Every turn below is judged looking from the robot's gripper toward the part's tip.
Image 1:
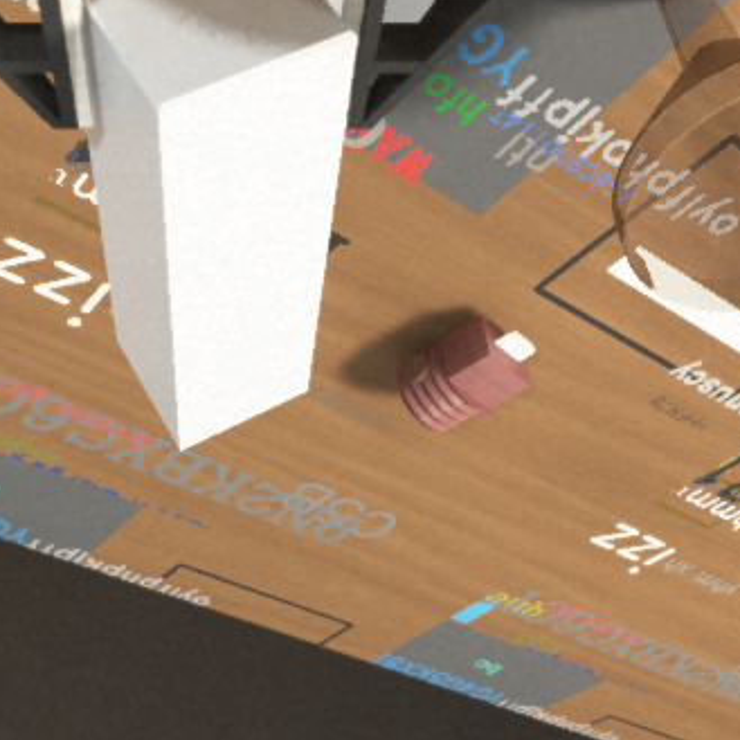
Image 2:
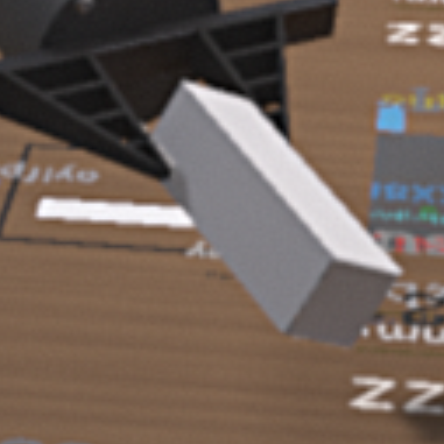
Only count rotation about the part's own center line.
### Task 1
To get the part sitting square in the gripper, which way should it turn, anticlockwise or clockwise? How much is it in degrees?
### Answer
clockwise, 28.0 degrees

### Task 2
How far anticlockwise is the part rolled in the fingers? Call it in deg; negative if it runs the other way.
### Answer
+28.0
